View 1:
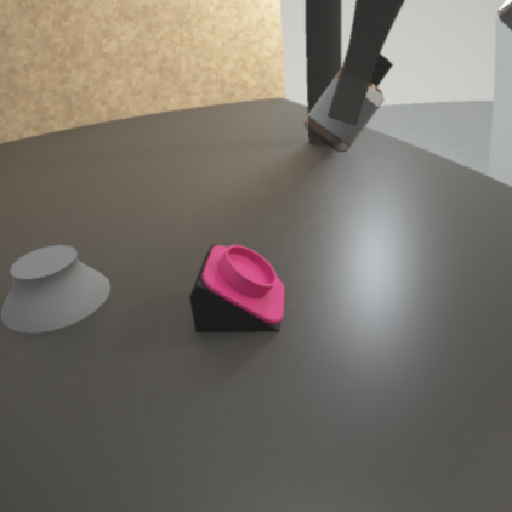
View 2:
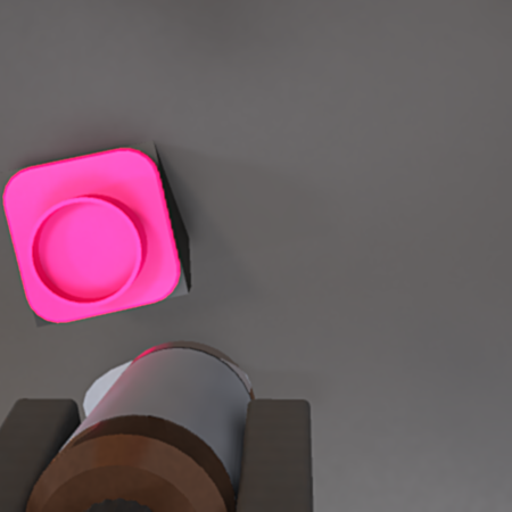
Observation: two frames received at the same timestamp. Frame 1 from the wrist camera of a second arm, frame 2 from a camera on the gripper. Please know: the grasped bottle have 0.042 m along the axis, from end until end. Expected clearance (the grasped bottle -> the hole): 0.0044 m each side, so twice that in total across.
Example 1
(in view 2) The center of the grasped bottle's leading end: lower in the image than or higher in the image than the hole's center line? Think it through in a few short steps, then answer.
Leading end at [187, 405], hole at [84, 252]
Gap along the axis ≈ 84.0 mm
Pushed straight in, it lands at [221, 272]
Its miss has a component of 21.2 px toward the bottom of the picture
Scale that way ≈ 3.34 px/mm
Offset = 21.2 / 3.34 = 6.3 mm
Final answer: Lower
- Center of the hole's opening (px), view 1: [251, 264]
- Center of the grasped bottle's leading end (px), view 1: [322, 140]
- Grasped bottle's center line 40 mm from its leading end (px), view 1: [379, 60]
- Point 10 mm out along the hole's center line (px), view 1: [261, 251]
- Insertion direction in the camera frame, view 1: [-0.55, 0.74, 0.39]
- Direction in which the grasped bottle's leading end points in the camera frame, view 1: [-0.56, 0.77, 0.30]
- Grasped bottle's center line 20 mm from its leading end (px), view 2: [148, 488]
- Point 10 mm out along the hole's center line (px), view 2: [73, 260]
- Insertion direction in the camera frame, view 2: [-0.07, -0.06, 1.00]
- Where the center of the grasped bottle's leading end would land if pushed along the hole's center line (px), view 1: [218, 287]
